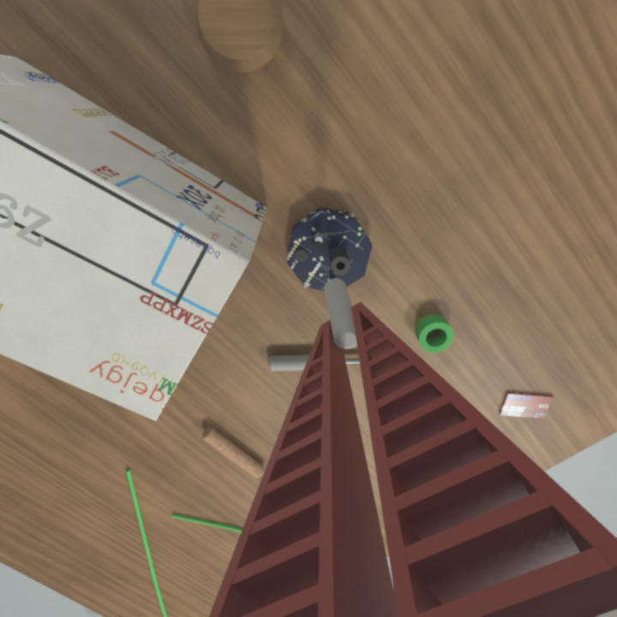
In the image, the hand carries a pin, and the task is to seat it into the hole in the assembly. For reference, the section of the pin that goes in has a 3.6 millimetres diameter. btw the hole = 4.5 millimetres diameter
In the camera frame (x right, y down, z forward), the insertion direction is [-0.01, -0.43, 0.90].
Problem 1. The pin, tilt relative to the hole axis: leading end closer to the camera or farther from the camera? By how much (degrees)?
1 deg farther
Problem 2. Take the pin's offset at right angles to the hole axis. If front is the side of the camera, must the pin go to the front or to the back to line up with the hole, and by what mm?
To the back, 1 mm.
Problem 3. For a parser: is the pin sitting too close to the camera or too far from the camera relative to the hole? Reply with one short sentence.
It is too close to the camera.
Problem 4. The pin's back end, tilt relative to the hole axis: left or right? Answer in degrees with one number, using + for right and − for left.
2
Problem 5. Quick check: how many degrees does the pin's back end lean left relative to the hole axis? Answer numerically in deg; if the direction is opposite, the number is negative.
-2
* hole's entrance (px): [340, 265]
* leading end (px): [330, 269]
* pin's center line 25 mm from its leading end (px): [335, 289]
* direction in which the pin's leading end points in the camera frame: [-0.04, -0.42, 0.91]
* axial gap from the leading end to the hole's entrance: 5 mm
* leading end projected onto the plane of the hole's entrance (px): [329, 265]
